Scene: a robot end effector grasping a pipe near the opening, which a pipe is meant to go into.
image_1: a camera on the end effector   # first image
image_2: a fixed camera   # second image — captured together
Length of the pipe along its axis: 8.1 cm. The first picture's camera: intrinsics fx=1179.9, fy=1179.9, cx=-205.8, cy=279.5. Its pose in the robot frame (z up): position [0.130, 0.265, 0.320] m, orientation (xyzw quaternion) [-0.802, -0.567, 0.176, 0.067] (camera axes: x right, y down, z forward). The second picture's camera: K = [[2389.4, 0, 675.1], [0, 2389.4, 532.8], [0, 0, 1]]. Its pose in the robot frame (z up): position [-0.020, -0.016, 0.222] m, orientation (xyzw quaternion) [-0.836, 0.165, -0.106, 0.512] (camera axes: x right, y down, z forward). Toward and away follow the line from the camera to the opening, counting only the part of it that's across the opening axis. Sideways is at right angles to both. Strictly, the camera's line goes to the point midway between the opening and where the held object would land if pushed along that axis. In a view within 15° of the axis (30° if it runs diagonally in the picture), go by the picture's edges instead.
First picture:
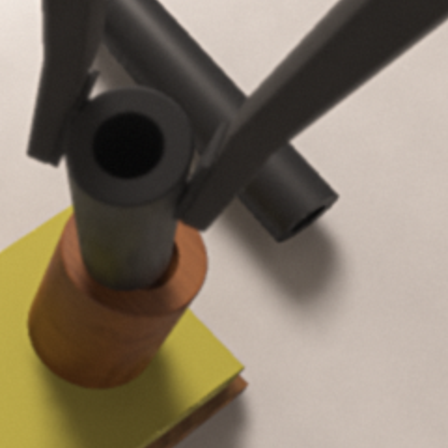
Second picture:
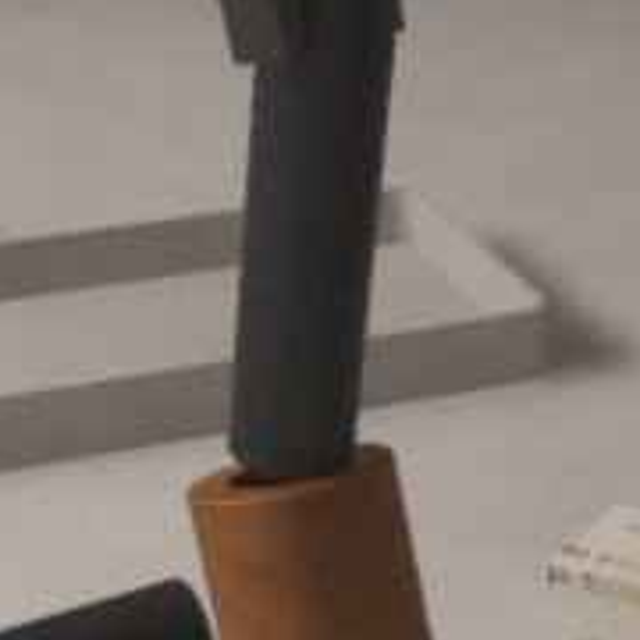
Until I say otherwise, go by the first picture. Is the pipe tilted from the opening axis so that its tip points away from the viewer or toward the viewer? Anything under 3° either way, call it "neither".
away

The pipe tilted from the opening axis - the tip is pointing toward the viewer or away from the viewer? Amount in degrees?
away, 23°

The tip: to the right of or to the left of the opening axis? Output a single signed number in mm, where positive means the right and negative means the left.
-2.1

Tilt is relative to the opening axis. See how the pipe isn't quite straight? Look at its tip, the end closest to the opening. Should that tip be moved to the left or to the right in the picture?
Left
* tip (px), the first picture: [125, 247]
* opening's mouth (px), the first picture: [134, 251]
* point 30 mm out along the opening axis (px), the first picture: [174, 179]
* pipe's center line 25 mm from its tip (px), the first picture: [126, 223]
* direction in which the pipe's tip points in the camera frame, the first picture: [0.26, 0.17, 0.95]
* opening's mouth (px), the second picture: [290, 470]
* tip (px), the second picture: [291, 449]
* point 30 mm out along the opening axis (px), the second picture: [248, 280]
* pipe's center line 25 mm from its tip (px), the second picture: [304, 300]
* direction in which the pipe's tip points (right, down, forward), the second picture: [-0.15, 0.86, 0.49]
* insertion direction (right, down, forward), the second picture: [0.17, 0.95, 0.26]
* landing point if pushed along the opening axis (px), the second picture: [296, 474]
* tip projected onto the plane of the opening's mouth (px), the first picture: [120, 256]
